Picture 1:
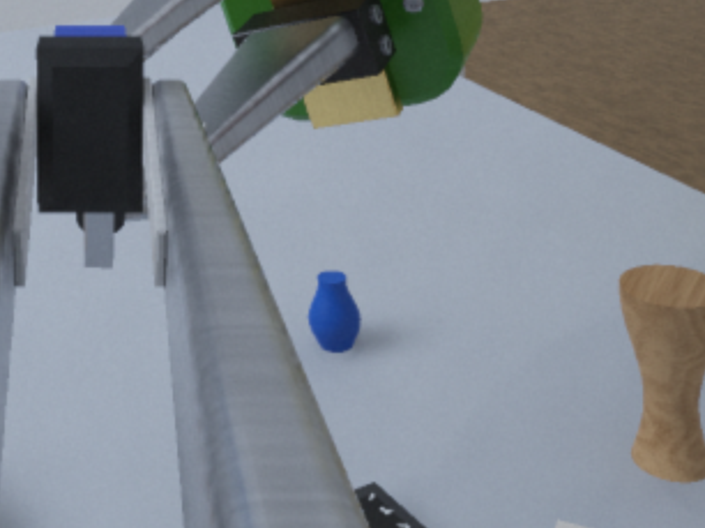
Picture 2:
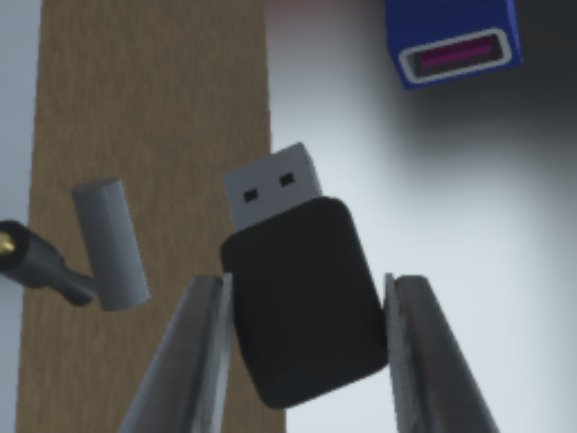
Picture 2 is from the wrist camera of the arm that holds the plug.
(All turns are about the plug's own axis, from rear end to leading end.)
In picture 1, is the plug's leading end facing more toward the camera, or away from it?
Toward
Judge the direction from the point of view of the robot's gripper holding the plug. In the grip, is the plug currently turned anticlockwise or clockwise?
Anticlockwise
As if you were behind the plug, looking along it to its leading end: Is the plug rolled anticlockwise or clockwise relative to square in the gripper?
Anticlockwise
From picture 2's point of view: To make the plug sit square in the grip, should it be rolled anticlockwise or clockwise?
Clockwise
